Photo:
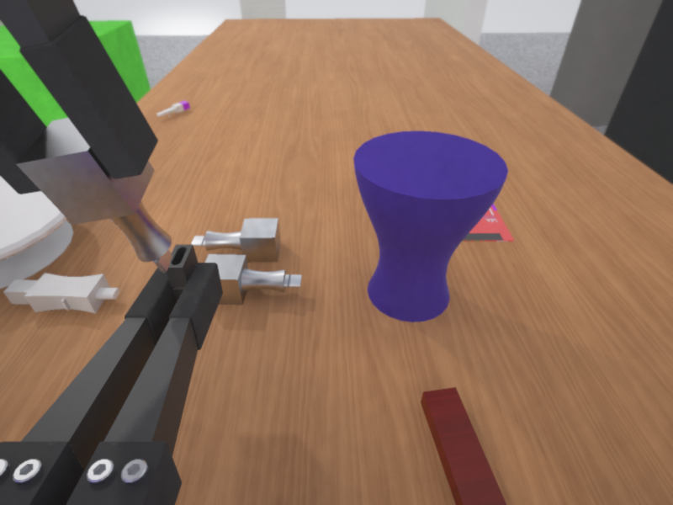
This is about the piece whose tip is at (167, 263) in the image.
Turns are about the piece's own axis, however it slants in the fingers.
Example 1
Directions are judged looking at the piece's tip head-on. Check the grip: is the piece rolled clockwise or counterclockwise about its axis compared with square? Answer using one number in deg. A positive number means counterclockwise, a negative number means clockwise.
-1.5
